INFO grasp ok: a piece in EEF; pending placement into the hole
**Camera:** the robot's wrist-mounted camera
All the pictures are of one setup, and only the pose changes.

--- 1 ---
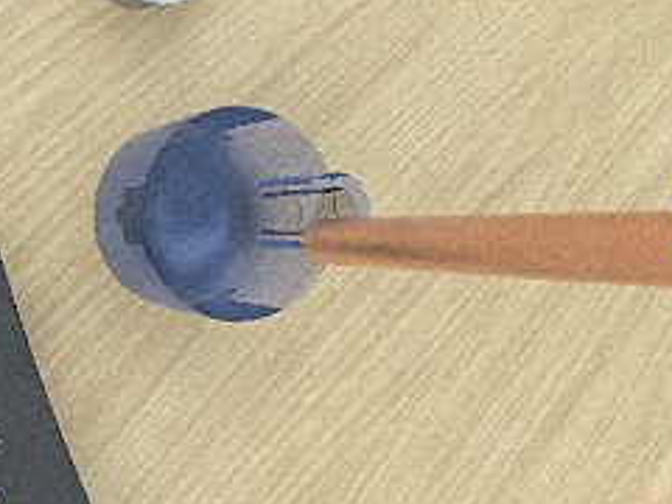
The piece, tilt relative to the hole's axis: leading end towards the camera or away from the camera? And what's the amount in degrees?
away, 3 degrees
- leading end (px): (322, 241)
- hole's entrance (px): (336, 211)
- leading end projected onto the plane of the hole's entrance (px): (314, 240)
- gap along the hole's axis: 3.5 mm

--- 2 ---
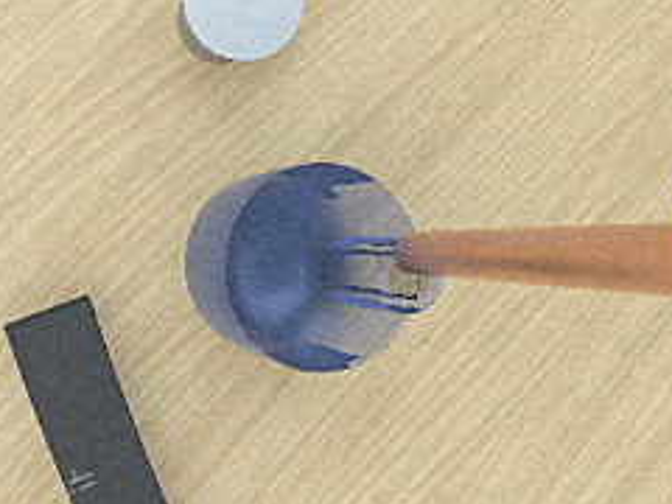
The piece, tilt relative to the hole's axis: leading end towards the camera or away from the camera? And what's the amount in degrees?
away, 6 degrees
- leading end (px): (414, 252)
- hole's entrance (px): (409, 275)
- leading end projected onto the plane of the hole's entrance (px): (413, 252)
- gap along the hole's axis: 0.6 mm
